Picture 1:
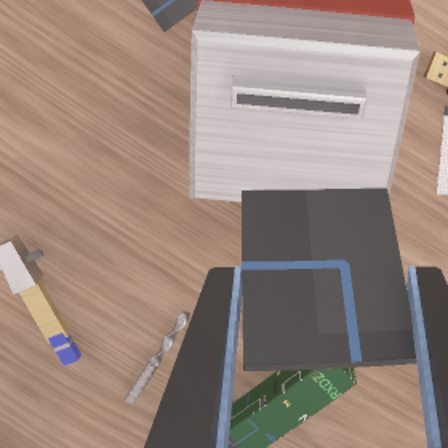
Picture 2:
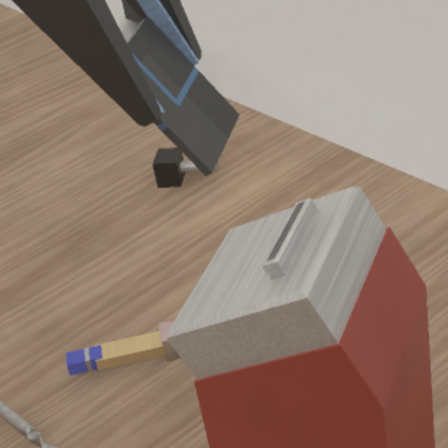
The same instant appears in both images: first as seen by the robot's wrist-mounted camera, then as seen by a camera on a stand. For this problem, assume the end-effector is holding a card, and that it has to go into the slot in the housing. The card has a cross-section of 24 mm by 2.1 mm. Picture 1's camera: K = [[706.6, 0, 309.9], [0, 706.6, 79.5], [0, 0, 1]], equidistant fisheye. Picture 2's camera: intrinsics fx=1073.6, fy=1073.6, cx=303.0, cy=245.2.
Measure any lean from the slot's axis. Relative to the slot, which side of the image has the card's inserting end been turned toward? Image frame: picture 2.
Right

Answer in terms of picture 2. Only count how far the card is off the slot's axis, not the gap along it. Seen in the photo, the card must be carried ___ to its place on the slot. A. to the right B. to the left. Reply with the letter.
A

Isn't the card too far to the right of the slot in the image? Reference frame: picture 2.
No

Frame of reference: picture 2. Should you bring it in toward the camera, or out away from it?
Out away from it

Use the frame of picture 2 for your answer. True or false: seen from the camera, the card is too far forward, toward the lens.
True

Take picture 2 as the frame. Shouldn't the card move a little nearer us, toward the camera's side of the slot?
No
